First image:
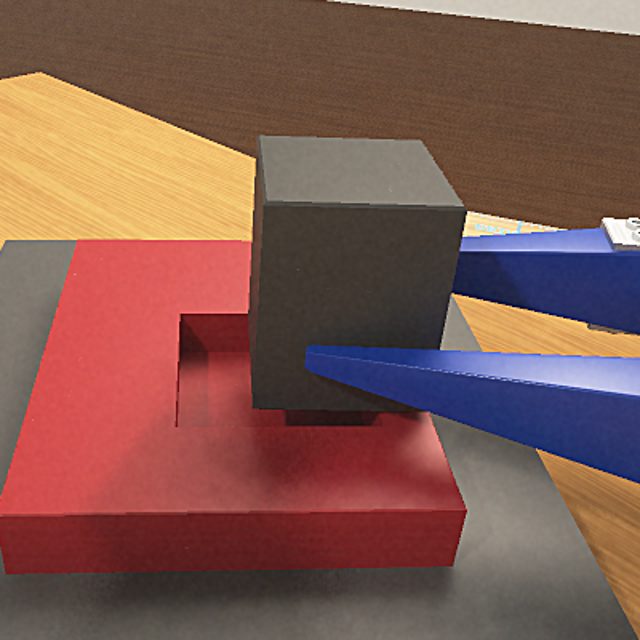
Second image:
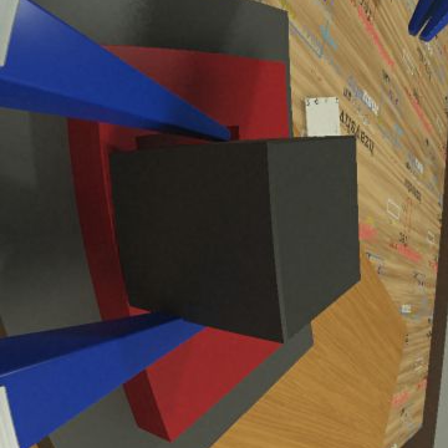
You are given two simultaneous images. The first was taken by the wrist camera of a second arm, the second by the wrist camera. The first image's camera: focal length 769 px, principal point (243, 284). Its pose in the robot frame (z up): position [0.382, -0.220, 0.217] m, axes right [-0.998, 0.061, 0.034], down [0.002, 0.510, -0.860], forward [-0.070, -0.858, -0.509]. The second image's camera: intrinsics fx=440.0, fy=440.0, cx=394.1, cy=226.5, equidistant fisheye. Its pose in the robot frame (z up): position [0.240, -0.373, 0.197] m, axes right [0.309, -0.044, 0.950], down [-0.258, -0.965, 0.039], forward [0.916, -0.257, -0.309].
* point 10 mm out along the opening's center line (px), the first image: (273, 335)
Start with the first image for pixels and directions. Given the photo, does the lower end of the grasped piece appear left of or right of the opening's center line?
right
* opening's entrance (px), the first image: (271, 364)
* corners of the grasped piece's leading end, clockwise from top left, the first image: (250, 318), (392, 321), (423, 412), (255, 409)
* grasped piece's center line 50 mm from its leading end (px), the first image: (347, 204)
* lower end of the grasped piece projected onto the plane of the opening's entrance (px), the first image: (329, 362)
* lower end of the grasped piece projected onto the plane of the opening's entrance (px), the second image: (167, 216)
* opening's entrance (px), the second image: (200, 204)
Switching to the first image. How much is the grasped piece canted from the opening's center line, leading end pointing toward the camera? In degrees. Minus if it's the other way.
1
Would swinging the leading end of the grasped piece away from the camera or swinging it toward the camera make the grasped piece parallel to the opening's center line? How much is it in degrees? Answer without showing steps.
away, 1 degree
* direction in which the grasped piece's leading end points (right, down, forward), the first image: [-0.04, 0.87, 0.50]
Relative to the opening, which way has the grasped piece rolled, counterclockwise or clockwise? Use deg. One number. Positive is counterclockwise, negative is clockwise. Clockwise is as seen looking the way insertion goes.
-2
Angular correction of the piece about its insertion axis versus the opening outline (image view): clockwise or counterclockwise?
counterclockwise
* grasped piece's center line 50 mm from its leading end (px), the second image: (292, 224)
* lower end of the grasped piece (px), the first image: (329, 361)
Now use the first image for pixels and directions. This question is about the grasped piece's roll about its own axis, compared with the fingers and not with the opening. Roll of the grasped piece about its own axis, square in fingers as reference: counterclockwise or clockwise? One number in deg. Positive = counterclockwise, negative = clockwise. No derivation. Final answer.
12
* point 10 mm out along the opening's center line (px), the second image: (220, 204)
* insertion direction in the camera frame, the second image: [-0.95, -0.04, 0.31]
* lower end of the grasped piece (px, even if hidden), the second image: (169, 216)
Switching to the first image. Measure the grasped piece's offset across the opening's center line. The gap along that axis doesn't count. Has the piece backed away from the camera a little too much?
Yes
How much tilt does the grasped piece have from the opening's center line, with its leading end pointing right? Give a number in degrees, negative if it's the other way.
0
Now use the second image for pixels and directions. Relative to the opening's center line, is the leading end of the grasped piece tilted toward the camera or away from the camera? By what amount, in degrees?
0 degrees
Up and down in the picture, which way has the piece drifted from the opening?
Down
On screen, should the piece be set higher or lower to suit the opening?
higher
